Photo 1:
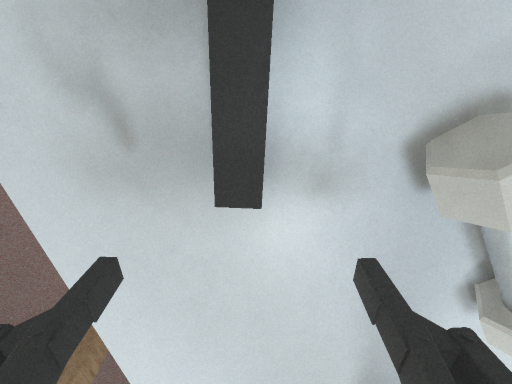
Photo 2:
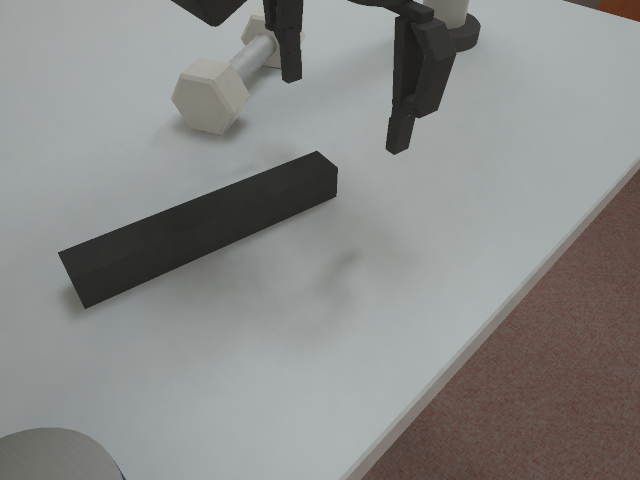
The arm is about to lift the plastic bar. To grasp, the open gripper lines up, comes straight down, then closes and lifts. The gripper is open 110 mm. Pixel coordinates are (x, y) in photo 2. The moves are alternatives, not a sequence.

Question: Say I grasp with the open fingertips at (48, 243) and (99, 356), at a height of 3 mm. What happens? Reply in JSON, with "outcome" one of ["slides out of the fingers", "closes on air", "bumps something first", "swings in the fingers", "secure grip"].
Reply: {"outcome": "secure grip"}

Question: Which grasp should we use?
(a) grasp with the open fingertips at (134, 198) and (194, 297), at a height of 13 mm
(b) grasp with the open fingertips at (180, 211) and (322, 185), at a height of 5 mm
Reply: (a)

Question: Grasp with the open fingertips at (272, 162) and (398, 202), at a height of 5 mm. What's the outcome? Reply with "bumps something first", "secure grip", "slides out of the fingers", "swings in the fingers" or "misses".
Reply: slides out of the fingers

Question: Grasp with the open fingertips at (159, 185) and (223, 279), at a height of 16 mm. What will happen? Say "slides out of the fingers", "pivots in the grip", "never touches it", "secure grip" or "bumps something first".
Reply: secure grip

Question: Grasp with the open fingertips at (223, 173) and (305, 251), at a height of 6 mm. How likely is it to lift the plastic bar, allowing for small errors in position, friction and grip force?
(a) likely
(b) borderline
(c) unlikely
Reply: a

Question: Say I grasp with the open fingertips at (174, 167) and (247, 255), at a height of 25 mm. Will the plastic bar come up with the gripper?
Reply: Yes.
